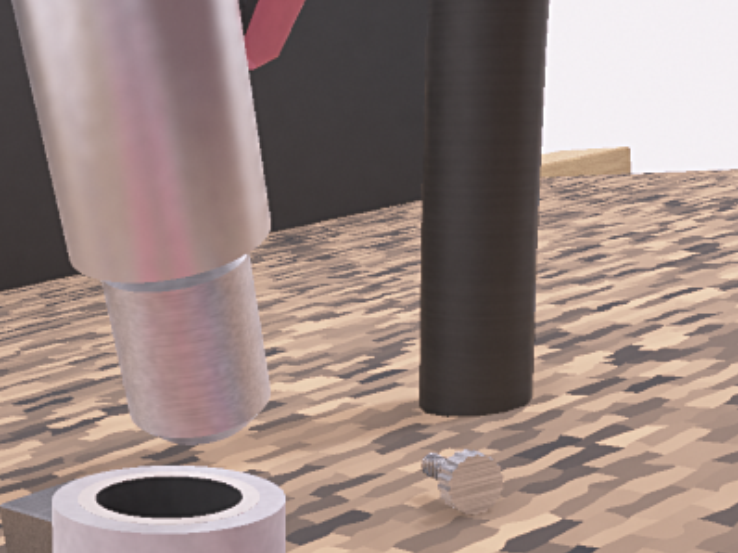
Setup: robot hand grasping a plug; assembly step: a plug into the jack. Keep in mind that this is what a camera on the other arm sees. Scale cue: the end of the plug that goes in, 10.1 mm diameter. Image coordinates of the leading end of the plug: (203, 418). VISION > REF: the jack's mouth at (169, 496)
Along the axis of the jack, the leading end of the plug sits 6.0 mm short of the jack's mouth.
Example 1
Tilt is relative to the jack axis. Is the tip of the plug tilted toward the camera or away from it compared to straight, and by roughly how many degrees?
Away from the camera, 17°
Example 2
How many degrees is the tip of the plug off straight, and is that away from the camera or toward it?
17°, away from the camera
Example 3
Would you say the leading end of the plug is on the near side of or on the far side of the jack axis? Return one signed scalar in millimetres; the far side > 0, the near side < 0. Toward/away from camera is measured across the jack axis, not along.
-0.8
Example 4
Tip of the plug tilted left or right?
Right
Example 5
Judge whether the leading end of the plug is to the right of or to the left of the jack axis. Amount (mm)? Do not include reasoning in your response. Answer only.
right, 2.5 mm
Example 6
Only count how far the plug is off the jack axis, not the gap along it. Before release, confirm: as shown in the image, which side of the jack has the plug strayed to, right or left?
Right
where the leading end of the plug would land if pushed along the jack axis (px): (203, 499)
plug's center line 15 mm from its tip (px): (167, 224)
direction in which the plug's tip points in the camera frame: [0.15, 0.88, 0.46]
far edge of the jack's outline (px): (169, 476)
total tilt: 19 degrees
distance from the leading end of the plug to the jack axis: 2.6 mm
